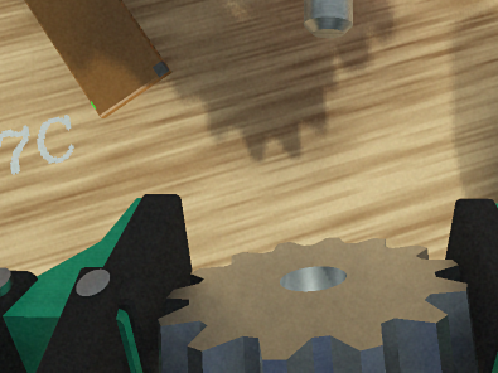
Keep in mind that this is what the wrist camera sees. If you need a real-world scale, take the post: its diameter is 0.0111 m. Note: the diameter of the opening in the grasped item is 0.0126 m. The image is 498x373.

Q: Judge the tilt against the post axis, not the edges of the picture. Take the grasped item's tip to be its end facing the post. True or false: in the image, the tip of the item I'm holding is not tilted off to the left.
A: False

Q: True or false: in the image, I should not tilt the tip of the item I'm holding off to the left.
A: True

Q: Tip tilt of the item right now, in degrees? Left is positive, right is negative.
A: +6°

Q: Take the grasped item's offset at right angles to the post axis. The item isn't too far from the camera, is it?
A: No, it isn't.

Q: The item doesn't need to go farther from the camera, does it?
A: Yes, it does.

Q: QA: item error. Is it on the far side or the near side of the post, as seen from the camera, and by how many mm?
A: Near side, 3.5 mm

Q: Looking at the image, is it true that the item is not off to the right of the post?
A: Yes

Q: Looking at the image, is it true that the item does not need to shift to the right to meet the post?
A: No

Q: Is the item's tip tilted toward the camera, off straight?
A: Yes.

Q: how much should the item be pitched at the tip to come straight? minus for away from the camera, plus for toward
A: -4°

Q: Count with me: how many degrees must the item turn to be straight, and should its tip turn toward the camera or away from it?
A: 4 degrees, away from the camera.
